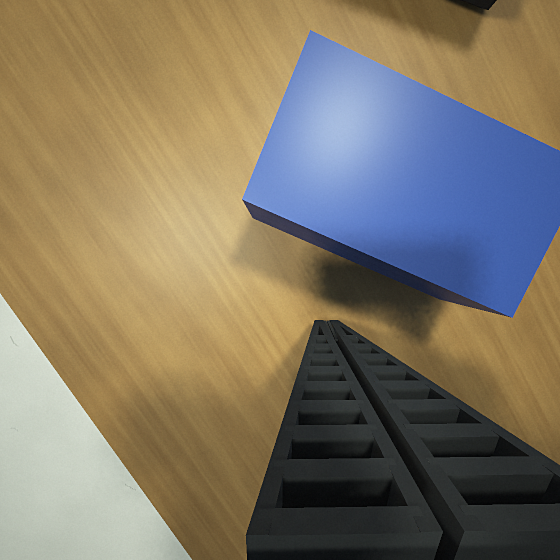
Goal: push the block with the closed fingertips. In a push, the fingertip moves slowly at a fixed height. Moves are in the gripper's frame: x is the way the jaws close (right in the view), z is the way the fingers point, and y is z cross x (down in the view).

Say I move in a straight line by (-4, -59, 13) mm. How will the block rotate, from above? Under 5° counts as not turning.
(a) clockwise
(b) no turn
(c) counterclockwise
a

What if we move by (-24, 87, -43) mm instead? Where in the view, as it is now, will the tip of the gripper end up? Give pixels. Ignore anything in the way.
(280, 545)

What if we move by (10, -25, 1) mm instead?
(349, 283)

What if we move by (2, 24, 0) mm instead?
(326, 369)
